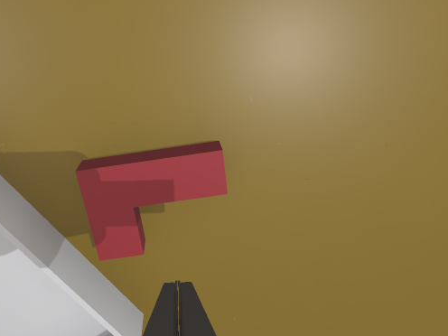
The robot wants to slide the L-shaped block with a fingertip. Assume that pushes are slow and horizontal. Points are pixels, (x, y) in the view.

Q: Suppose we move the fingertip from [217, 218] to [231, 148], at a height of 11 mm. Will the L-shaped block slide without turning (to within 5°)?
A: No
